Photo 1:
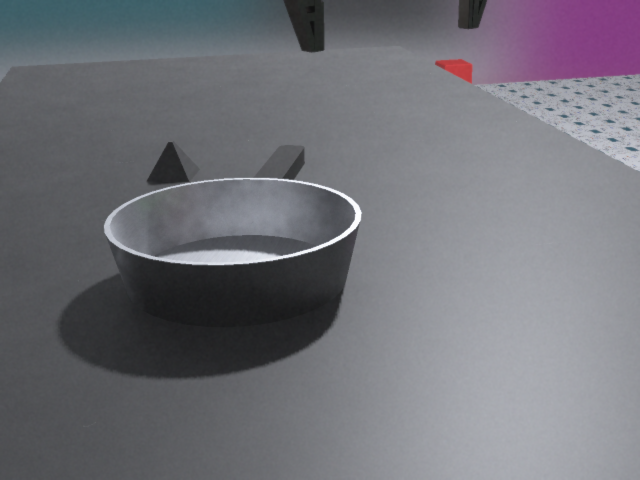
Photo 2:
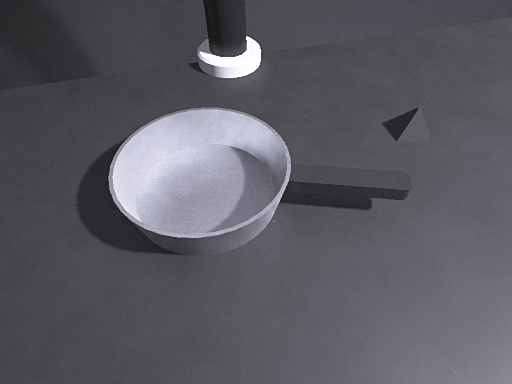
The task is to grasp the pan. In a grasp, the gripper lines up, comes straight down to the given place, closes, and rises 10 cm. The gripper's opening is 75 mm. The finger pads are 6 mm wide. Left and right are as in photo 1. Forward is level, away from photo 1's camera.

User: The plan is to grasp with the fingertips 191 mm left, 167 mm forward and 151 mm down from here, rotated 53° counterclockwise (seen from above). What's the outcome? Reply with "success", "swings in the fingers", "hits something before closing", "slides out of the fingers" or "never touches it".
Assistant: never touches it
